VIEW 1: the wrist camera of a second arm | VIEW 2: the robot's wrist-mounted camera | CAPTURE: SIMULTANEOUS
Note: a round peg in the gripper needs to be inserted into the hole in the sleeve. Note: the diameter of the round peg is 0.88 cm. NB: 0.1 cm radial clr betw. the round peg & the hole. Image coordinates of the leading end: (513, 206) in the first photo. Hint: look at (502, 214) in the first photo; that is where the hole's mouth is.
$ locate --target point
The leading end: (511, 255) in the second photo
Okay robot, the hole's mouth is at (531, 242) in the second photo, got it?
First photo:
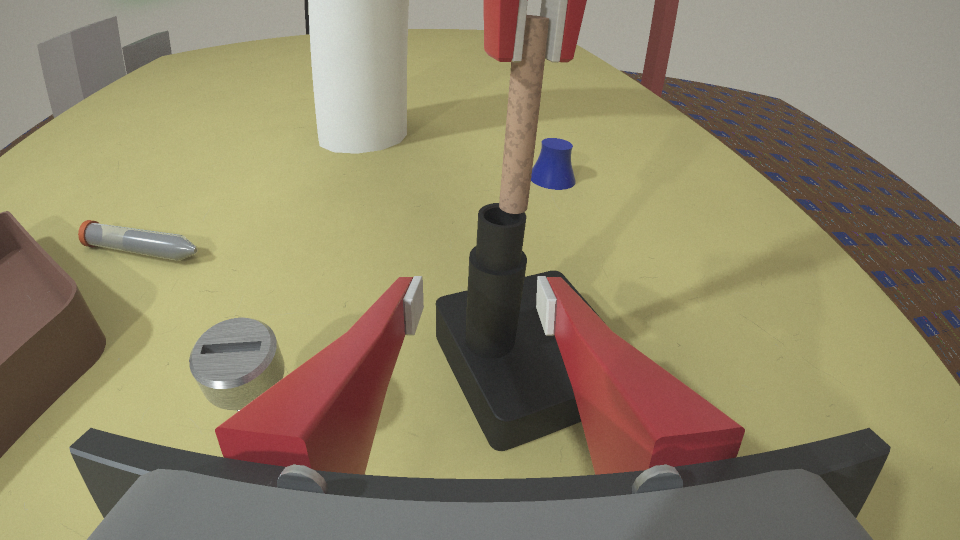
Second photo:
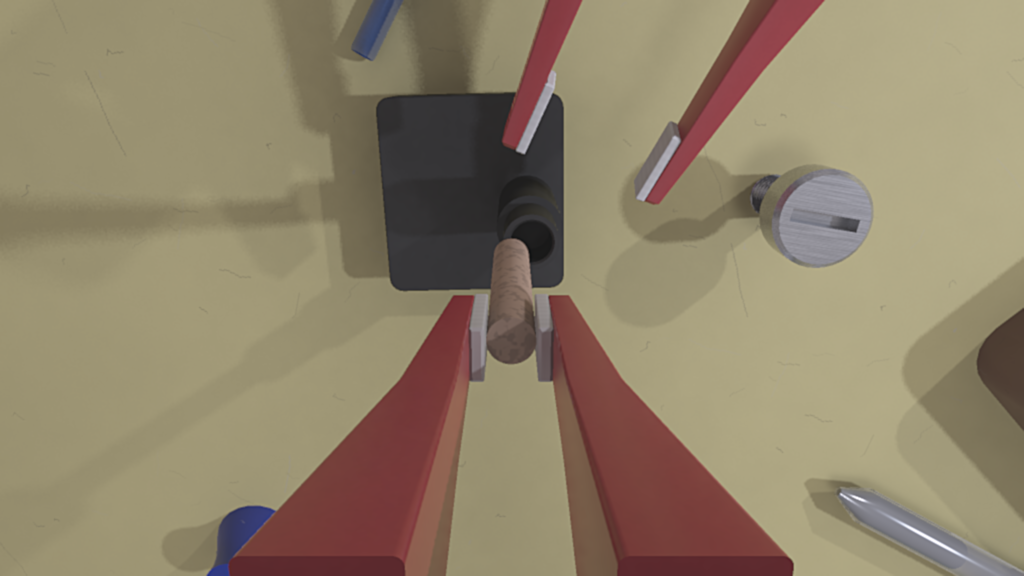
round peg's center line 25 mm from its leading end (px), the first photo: (521, 130)
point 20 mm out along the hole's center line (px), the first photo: (508, 152)
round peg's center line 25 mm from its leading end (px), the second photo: (511, 285)
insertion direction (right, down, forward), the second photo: [0.00, -0.30, 0.95]
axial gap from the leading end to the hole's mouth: 0.2 mm
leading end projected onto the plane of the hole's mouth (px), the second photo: (511, 255)
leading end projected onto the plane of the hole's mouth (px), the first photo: (513, 206)
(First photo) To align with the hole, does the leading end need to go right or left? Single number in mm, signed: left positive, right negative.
3.0
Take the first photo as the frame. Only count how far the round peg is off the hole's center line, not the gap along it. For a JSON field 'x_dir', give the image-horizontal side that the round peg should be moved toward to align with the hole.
left
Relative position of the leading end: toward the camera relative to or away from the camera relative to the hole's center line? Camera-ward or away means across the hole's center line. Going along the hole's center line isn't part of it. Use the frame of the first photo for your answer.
away
